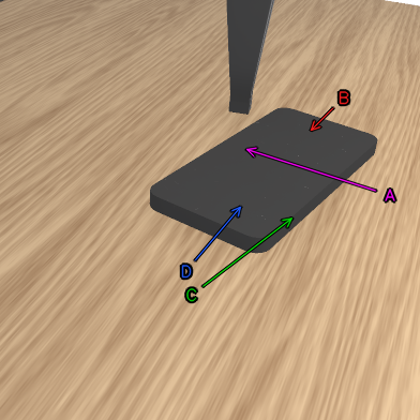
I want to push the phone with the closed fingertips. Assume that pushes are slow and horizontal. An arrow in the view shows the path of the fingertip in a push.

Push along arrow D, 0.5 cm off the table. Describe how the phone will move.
It slides along with almost no turn.
